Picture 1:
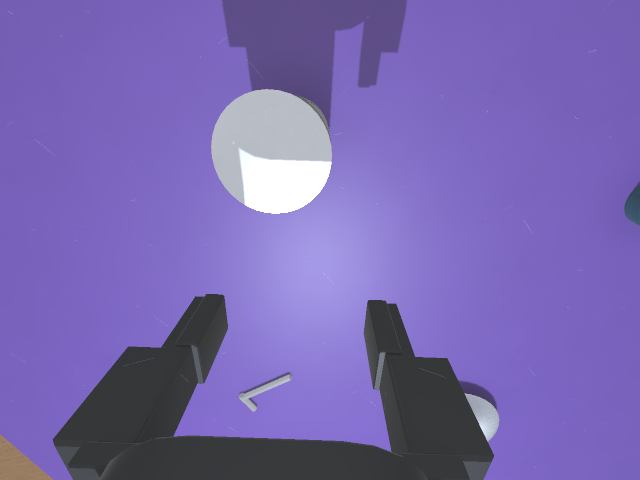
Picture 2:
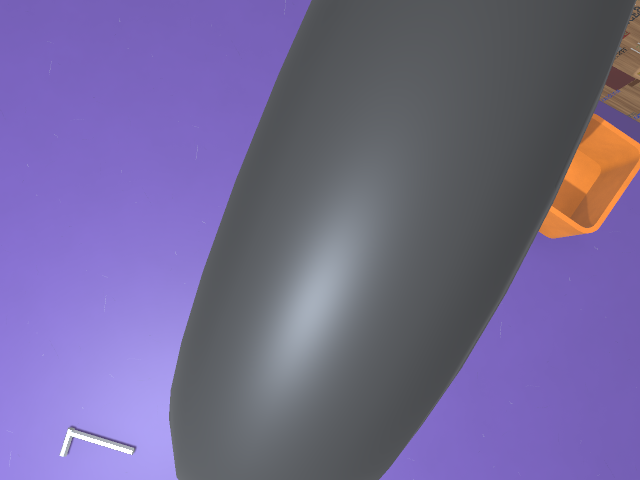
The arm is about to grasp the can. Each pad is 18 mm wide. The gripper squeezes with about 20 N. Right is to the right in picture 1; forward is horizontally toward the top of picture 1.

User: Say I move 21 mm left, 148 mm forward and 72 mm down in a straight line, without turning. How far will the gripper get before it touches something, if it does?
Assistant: All the way
